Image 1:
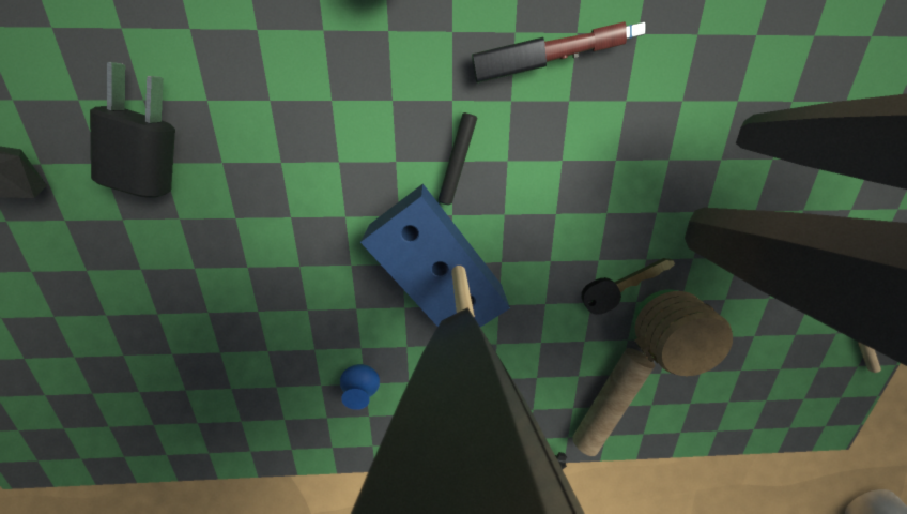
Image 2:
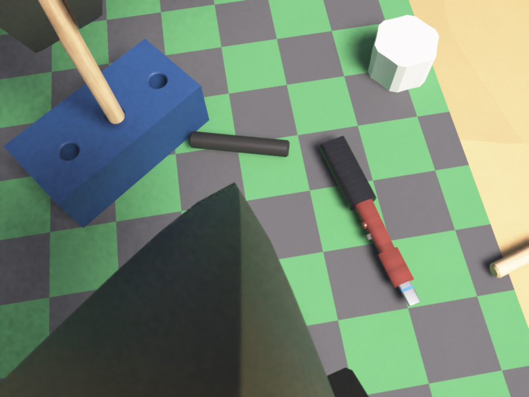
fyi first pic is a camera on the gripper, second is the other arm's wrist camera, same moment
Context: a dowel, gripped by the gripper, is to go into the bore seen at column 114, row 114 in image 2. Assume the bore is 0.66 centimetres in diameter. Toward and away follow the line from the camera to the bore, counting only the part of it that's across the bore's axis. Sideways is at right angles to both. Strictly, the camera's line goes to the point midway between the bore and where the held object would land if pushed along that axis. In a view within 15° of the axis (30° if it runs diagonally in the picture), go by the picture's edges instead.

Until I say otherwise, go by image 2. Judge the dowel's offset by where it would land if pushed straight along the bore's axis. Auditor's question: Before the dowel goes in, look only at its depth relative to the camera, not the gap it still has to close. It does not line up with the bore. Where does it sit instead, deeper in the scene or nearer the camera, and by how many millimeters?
Nearer the camera, 8 mm
